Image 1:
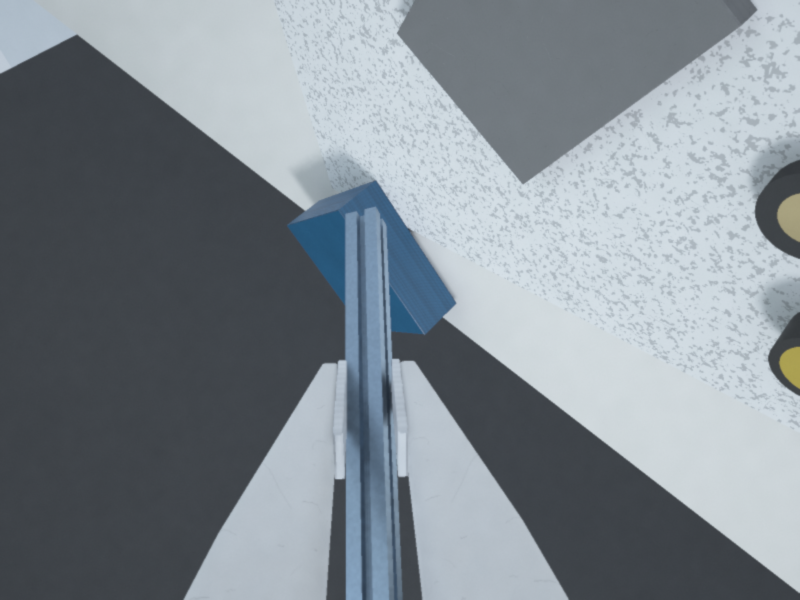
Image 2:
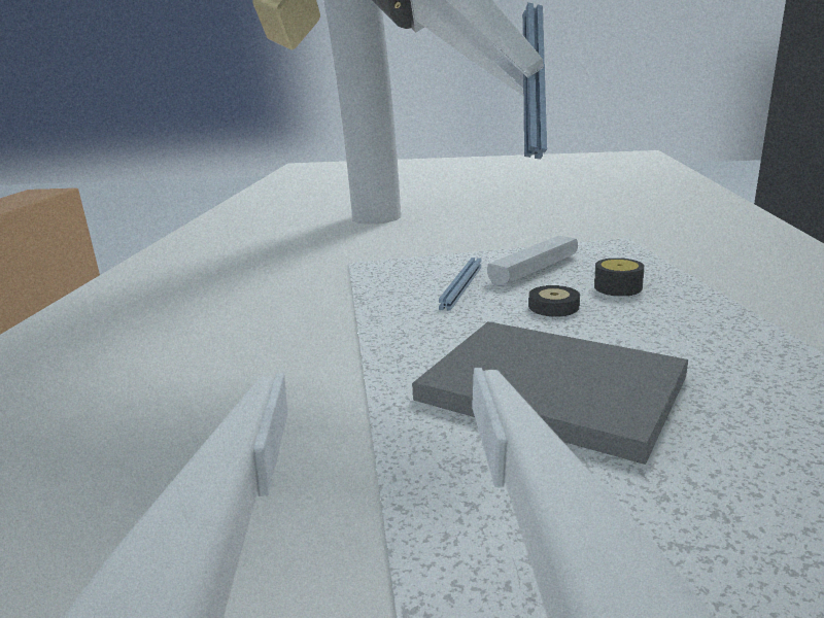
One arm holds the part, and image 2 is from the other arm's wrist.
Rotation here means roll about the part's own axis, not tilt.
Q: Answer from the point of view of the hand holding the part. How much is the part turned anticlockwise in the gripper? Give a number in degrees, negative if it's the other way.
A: 19

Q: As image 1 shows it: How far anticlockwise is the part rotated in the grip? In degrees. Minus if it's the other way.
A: 19

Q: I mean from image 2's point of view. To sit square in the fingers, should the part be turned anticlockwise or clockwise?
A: anticlockwise

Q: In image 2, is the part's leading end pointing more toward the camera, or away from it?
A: toward
